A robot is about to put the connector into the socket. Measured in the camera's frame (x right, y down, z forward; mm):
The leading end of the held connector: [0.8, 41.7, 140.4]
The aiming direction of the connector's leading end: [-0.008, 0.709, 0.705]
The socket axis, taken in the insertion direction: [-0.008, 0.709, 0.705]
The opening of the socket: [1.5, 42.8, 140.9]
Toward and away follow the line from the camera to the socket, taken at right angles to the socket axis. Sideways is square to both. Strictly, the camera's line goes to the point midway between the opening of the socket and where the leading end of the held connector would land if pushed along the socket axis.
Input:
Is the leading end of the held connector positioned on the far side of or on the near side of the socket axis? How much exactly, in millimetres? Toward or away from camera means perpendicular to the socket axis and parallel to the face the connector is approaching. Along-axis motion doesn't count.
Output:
Far side, 0.4 mm

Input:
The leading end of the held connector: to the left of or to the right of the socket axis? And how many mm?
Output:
Left, 0.8 mm

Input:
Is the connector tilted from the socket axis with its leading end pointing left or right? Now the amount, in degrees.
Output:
0°
